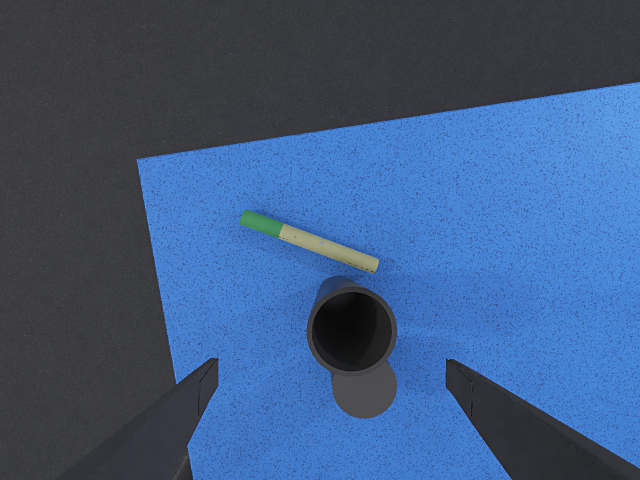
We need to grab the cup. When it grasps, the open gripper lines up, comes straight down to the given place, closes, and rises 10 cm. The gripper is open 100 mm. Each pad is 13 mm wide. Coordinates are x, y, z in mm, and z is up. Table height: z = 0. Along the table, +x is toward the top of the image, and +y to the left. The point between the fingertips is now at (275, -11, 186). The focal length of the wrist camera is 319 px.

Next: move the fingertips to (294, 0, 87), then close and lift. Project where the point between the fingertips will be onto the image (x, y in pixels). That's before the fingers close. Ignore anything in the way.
(310, 287)

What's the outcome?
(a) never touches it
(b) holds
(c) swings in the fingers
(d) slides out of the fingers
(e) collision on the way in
e

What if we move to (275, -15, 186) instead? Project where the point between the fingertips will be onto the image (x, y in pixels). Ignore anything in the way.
(341, 372)

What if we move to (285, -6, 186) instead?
(320, 348)

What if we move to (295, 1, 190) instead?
(304, 329)

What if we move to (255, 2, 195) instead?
(303, 427)

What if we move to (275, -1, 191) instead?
(309, 377)

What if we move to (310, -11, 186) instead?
(333, 291)

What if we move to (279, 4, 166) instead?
(301, 346)
